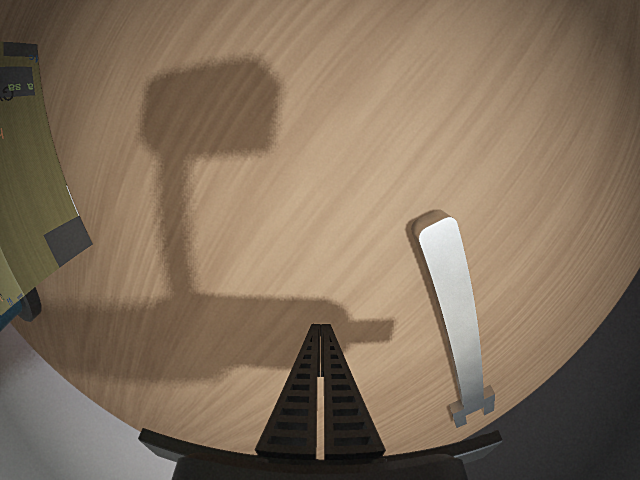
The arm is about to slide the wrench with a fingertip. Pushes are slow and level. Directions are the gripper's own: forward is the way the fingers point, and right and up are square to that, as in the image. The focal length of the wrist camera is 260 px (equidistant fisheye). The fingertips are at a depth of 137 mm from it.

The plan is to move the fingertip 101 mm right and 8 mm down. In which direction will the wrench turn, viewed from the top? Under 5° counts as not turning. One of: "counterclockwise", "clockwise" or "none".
clockwise
